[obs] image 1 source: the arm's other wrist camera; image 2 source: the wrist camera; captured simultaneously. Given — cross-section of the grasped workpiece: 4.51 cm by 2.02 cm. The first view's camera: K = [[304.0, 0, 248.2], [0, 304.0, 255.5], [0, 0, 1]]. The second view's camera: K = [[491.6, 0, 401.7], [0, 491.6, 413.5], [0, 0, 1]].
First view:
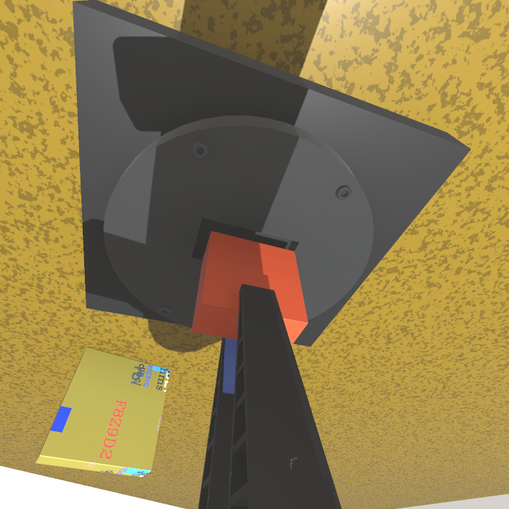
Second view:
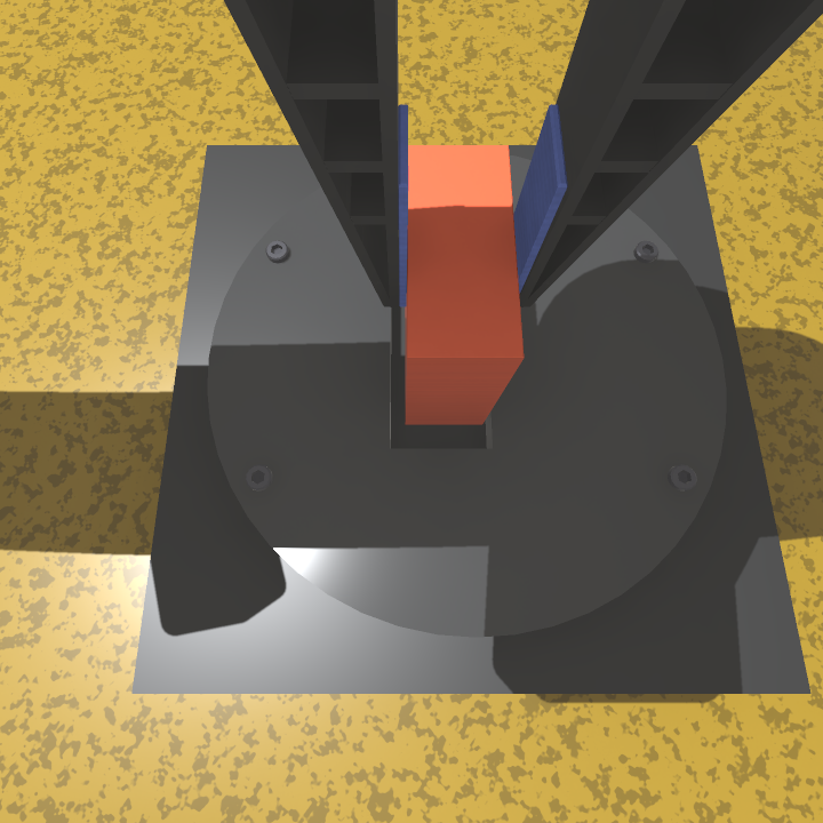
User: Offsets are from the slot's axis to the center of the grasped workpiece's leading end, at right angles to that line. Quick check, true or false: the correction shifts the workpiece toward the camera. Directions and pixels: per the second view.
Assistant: True
